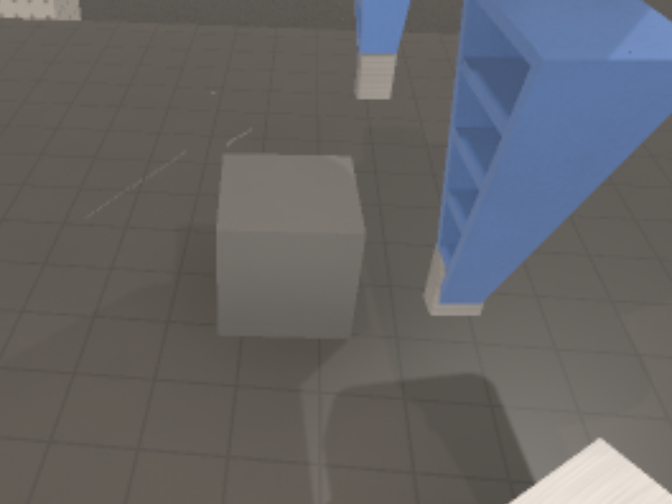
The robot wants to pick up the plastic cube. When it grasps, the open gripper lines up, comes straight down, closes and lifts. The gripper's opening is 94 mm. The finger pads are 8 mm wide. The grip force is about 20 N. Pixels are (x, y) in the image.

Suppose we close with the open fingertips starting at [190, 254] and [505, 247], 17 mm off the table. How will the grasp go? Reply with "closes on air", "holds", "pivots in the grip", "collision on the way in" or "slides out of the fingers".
holds
